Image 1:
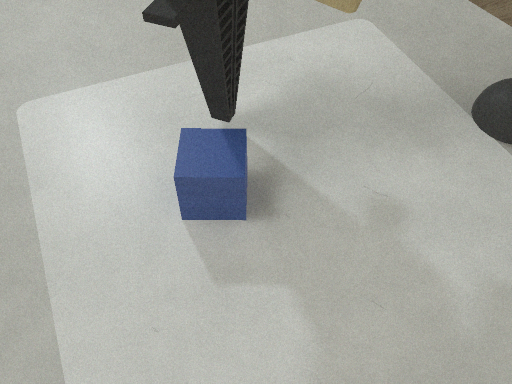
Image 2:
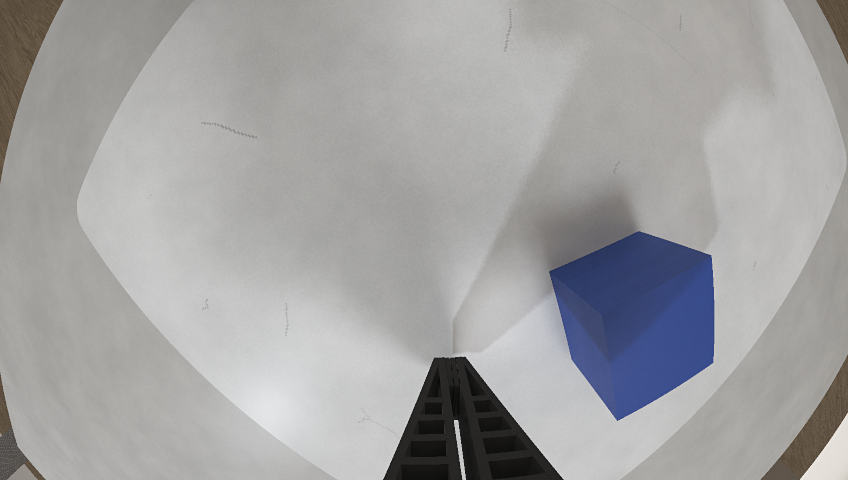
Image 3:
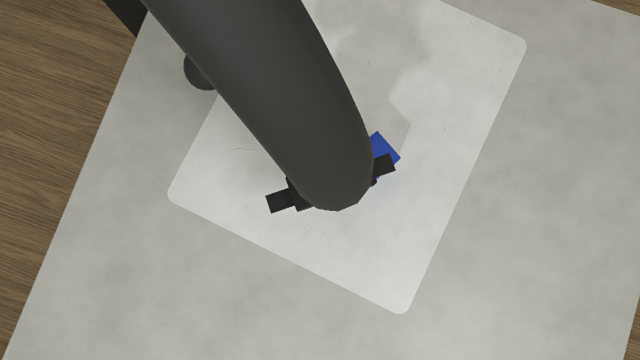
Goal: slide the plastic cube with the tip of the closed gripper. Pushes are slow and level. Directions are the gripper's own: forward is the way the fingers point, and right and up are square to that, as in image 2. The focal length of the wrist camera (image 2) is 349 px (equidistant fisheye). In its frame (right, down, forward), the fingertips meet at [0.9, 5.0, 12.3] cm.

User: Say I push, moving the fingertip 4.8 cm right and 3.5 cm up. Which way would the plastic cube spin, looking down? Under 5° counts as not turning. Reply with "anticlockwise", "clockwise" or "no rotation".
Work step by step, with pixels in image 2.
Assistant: The push goes from [449, 374] to [581, 280].
In image 2, it goes mostly right.
The center of mass is at [634, 317]. Projected to the push's height, it's at [620, 307].
The push's line passes above the center of mass.
Pushing right, above the center of mass, turns it clockwise.
Answer: clockwise

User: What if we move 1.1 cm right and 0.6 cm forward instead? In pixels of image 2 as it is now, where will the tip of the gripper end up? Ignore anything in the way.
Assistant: [475, 364]
